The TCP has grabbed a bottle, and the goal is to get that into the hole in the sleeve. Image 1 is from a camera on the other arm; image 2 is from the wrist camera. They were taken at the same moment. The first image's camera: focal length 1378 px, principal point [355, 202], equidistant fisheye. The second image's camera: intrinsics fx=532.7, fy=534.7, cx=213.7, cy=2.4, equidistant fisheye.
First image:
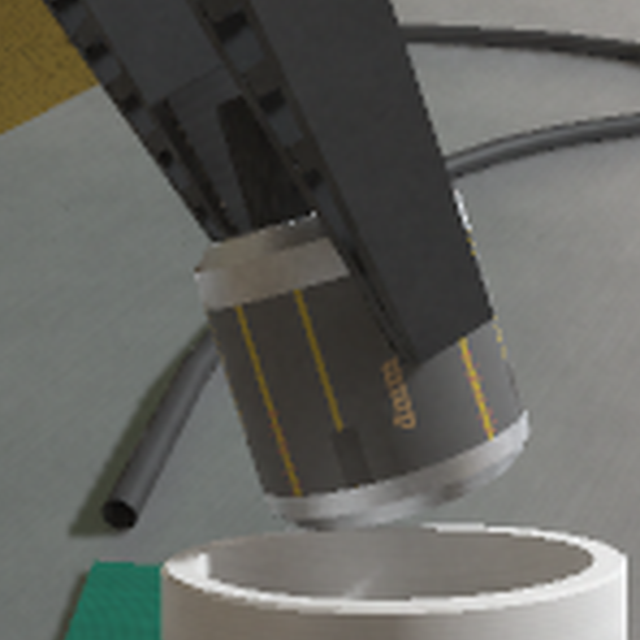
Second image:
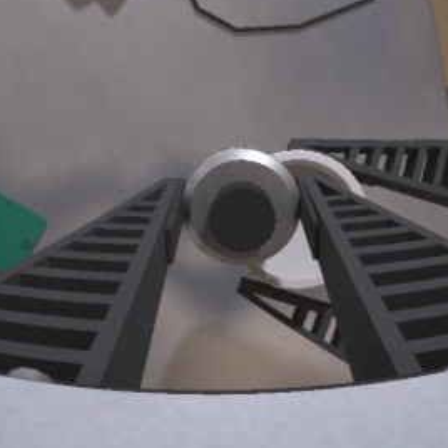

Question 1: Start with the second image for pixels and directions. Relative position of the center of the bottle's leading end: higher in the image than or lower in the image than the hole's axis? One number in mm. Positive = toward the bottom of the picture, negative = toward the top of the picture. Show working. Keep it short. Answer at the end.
Leading end at [240, 192], hole at [298, 218]
Gap along the axis ≈ 3.9 mm
Pushed straight in, it lands at [240, 195]
Its miss has a component of 25.6 px toward the top of the picture
Scale that way ≈ 3.66 px/mm
Offset = 25.6 / 3.66 = 7.0 mm
Final answer: -7.0

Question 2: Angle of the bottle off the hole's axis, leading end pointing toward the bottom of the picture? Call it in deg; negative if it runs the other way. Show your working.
Leading end at [240, 192]
30 mm back along its center line: [241, 212]
If it were straight, that would be at [240, 168]
The difference has a component of 42.4 px toward the bottom of the picture
At about 4.72 px/mm, that's 42.4 / 4.72 = 9.0 mm
Its rear end leans asin(9.0 / 30) = 17° that way, so its leading end points toward the top of the picture
Final answer: -17

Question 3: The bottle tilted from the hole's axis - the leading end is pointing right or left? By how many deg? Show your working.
Leading end at [240, 192]
30 mm back along its center line: [241, 212]
If it were straight, that would be at [240, 168]
The difference has a component of 0.5 px right
At about 4.88 px/mm, that's 0.5 / 4.88 = 0.1 mm
Its rear end leans asin(0.1 / 30) = 0° that way
Final answer: 0 deg

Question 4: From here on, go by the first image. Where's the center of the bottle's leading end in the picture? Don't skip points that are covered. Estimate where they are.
[405, 487]

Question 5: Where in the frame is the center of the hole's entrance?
[394, 559]

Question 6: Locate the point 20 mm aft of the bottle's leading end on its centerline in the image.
[342, 286]

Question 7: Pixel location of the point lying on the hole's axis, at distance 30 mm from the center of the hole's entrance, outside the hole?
[389, 197]

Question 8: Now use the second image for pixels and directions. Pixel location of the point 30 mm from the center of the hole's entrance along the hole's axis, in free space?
[313, 202]

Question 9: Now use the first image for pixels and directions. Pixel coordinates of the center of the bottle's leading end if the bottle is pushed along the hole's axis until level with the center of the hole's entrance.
[405, 527]

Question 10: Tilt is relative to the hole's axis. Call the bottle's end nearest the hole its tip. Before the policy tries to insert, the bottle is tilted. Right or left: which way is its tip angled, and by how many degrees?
Right, 16 degrees
